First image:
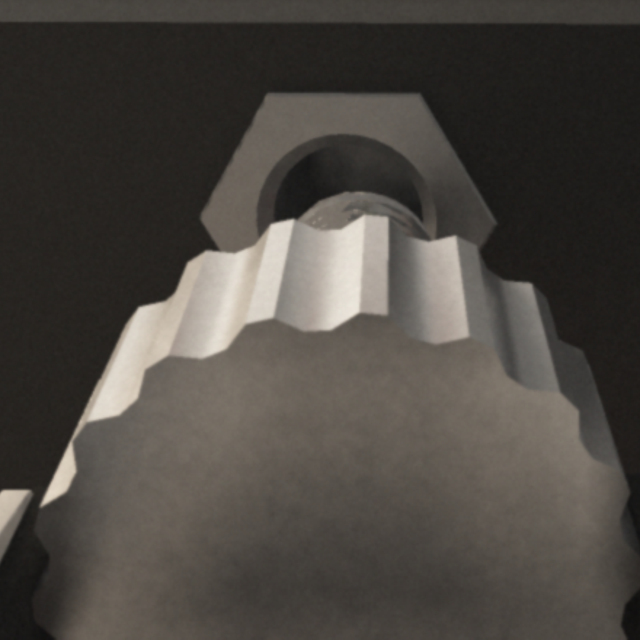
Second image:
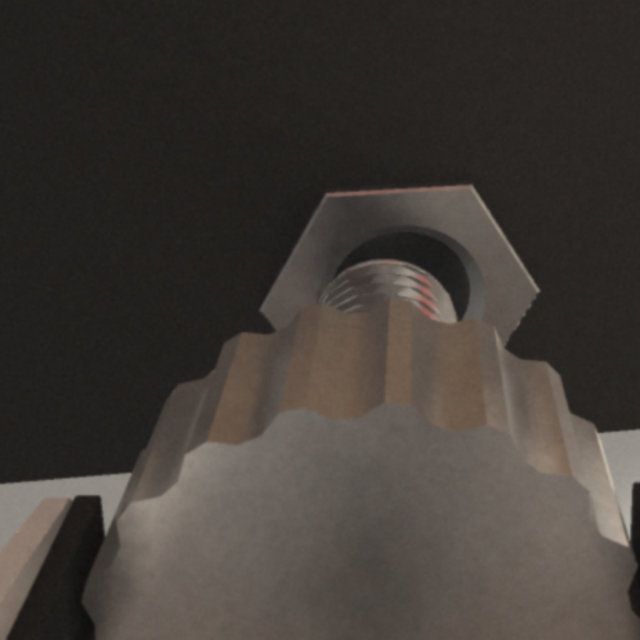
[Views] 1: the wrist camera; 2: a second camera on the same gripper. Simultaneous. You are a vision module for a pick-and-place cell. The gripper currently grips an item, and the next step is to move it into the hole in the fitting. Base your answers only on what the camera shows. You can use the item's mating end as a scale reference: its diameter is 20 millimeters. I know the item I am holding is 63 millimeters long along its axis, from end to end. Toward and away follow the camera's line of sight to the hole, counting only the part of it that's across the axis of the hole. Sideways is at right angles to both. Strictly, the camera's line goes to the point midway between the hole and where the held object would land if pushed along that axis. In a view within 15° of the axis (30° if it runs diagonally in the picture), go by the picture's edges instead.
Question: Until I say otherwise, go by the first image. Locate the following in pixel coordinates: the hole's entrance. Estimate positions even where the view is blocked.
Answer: (345, 222)
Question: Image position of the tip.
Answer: (360, 260)
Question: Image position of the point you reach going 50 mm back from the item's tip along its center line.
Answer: (346, 491)
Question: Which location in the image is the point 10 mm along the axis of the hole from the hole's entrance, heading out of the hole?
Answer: (334, 246)
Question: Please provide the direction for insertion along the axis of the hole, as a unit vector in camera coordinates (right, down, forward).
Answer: [0.08, -0.19, 0.98]
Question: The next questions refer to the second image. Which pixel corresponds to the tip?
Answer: (385, 322)
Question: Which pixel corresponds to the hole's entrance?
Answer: (401, 302)
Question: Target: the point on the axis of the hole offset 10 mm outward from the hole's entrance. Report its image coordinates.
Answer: (408, 337)
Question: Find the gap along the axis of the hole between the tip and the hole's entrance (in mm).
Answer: 9.0 mm
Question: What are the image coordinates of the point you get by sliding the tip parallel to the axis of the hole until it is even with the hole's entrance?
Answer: (380, 290)
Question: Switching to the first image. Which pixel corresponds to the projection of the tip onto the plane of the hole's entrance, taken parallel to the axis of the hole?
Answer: (369, 237)
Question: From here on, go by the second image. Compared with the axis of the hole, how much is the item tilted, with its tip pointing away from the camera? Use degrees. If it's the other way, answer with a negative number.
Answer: 5
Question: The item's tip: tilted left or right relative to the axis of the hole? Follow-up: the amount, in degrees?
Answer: Right, 5 deg
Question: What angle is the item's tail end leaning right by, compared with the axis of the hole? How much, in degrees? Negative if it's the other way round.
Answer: -5
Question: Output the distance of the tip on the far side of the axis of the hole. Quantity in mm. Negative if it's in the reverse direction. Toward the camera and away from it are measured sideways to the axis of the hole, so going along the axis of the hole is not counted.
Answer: -2.6
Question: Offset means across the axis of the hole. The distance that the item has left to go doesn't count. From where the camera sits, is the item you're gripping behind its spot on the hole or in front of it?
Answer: In front
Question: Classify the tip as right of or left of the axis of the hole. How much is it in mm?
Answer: Left, 2.8 mm
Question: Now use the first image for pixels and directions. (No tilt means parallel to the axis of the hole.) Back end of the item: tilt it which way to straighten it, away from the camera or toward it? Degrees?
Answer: Toward the camera, 2°
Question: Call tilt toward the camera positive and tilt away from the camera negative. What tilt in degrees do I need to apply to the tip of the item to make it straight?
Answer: -2°
